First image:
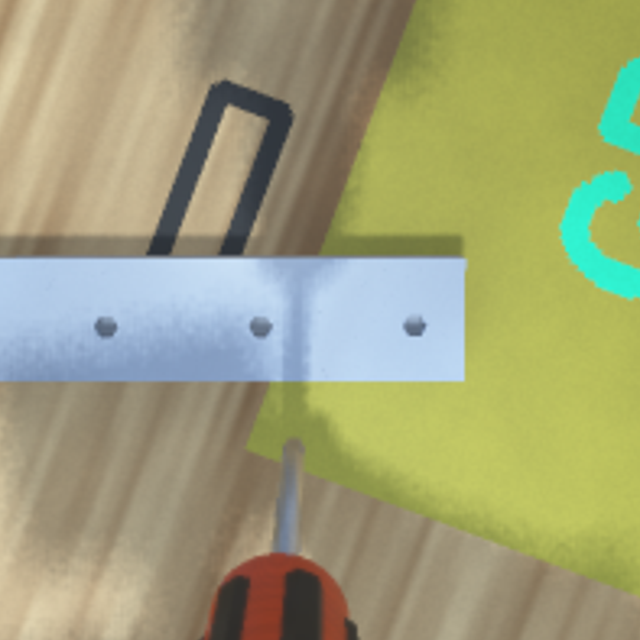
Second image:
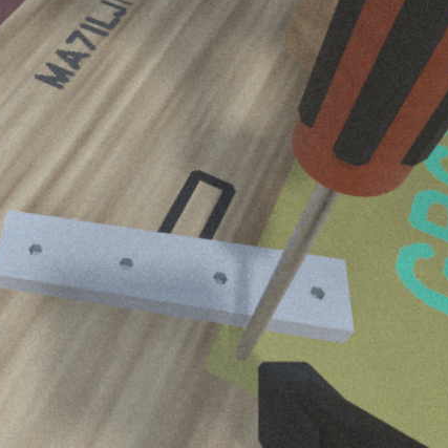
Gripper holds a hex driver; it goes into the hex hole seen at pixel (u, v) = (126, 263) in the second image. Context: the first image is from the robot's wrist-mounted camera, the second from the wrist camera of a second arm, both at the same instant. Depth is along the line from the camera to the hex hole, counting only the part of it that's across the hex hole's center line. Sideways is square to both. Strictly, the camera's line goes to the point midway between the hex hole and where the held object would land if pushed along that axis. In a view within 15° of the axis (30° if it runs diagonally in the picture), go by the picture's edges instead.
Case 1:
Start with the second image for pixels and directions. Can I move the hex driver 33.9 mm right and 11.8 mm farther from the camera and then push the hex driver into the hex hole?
Not yet. That move goes the wrong way. Tilt the hex driver's back end 3° farther from the camera, pivoting on its tip. Shift the hex driver 33.9 mm left and 11.8 mm farther from the camera. Then guide it straight in.
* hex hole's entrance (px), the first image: (106, 326)
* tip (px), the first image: (293, 446)
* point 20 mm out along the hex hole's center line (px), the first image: (93, 340)
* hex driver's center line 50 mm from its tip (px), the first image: (286, 532)
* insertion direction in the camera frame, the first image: [-0.01, -0.03, 1.00]
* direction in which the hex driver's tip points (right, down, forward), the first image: [0.04, -0.07, 1.00]
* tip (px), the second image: (241, 354)
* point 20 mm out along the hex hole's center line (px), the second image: (132, 224)
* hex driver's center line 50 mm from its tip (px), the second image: (289, 264)
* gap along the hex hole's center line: 0.2 mm
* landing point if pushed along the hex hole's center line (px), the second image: (241, 355)
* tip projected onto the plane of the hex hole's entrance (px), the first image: (293, 446)
